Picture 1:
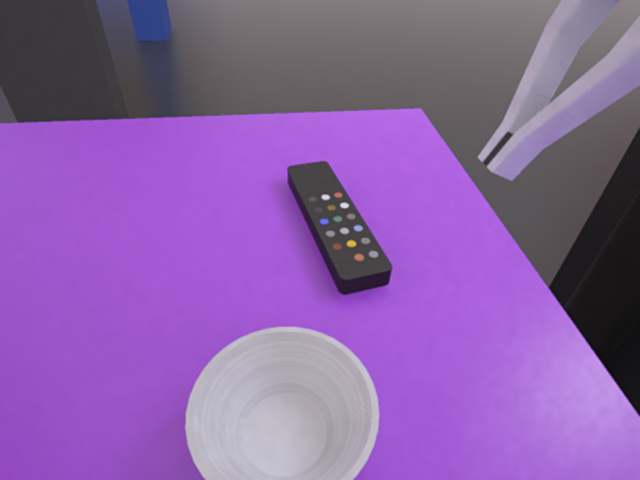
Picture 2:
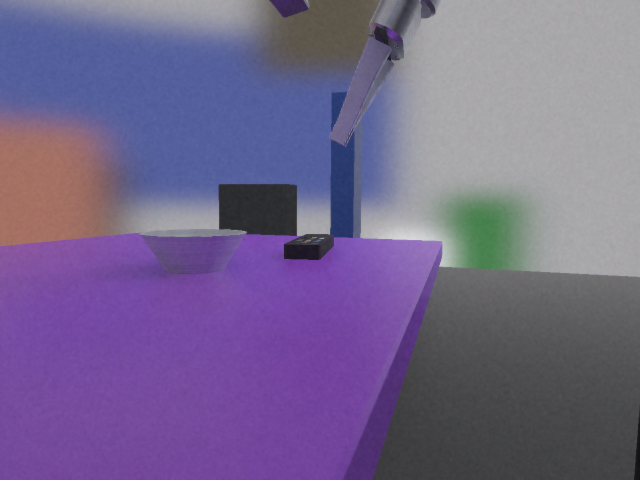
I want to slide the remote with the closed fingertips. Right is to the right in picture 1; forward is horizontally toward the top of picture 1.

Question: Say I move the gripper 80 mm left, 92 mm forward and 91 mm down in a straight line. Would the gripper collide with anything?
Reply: No.
